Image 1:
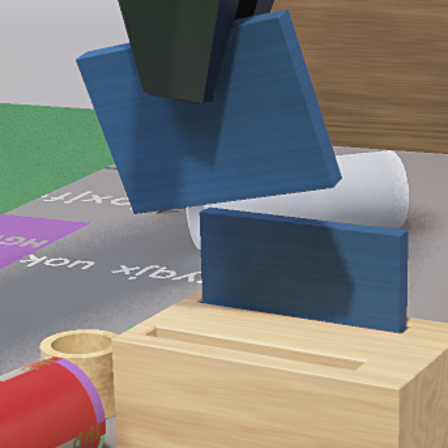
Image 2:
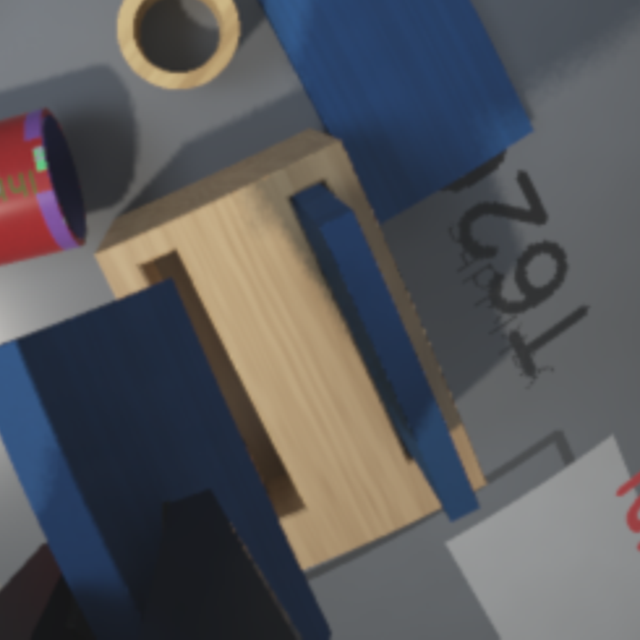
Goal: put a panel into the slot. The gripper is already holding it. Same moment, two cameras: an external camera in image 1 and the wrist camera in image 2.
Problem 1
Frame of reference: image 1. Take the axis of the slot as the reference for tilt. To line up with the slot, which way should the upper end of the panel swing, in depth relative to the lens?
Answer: Away from the lens

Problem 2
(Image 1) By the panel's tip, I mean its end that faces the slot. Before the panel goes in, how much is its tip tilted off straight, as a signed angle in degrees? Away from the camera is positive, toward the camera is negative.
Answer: +5°

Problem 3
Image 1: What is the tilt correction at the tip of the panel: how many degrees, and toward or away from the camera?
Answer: 5° toward the camera

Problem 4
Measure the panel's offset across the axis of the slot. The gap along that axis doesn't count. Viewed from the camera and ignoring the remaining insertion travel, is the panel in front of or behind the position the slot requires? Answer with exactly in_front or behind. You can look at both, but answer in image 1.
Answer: behind

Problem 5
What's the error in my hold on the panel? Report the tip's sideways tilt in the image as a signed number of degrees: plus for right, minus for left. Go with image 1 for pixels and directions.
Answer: 17°

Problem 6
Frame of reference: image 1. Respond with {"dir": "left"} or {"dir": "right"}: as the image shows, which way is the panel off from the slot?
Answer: {"dir": "left"}

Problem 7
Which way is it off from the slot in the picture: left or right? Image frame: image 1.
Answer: Left
